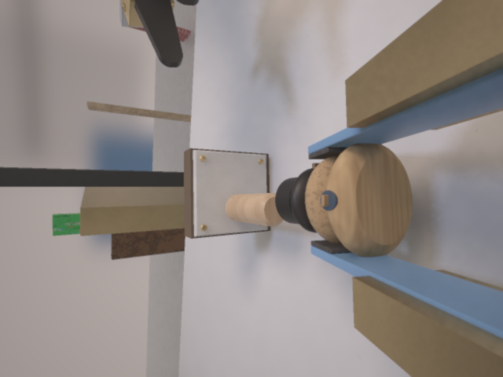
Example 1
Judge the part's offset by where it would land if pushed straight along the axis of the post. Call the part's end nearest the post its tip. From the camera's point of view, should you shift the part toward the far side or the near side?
The near side
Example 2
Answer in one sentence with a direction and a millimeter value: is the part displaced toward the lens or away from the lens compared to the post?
It is displaced 2.3 mm away from the lens.
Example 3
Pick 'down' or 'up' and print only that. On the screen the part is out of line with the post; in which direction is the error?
up
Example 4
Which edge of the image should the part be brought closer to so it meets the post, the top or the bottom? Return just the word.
bottom
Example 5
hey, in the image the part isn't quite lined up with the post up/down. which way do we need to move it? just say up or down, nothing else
down
